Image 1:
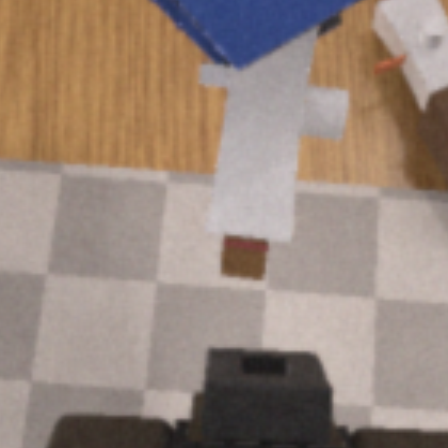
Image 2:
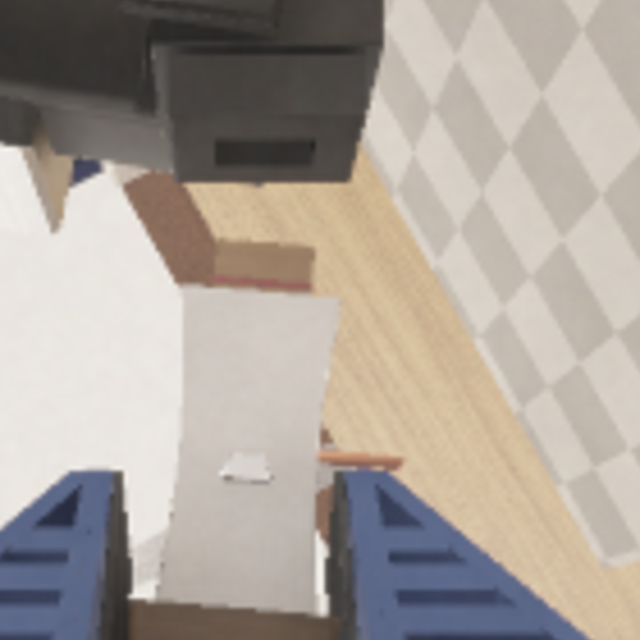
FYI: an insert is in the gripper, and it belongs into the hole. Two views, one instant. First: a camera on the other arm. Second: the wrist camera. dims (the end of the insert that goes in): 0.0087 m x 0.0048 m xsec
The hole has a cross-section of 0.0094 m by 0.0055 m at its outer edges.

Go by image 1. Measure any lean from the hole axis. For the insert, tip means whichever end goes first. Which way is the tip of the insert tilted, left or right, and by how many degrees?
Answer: Left, 4 degrees
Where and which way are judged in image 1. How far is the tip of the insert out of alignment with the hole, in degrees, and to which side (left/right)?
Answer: 4 degrees, left
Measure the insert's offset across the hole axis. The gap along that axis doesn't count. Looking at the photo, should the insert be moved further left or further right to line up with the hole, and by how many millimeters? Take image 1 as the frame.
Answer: Further right, 3.4 mm
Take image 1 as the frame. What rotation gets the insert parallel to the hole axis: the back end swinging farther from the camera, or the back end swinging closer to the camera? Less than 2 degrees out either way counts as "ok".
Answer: farther
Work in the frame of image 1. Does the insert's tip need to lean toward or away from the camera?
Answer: It needs to lean toward the camera.
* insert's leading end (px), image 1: [241, 269]
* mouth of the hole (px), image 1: [265, 365]
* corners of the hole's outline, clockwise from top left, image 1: [241, 355], [287, 357], [292, 376], [242, 374]
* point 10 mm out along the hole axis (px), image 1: [271, 278]
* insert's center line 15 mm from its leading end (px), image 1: [259, 135]
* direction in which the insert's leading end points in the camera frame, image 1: [-0.14, 0.96, 0.26]
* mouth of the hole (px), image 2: [264, 154]
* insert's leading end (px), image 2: [265, 250]
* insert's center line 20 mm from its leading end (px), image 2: [247, 469]
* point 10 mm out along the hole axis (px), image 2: [265, 255]
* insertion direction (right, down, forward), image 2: [0.00, -0.99, 0.13]
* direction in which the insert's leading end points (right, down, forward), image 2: [0.09, -0.99, 0.05]
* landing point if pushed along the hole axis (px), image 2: [265, 137]
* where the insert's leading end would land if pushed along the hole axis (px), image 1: [236, 364]
